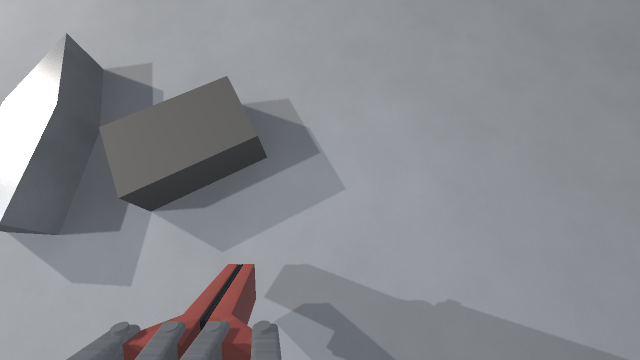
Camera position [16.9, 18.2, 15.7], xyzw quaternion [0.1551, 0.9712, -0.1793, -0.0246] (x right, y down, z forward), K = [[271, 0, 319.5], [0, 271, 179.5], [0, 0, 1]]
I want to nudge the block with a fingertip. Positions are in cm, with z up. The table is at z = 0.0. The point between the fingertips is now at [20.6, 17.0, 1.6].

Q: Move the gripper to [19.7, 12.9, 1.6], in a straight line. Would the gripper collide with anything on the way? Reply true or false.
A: false

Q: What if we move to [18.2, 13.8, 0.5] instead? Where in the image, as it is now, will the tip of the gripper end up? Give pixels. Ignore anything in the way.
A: [277, 211]
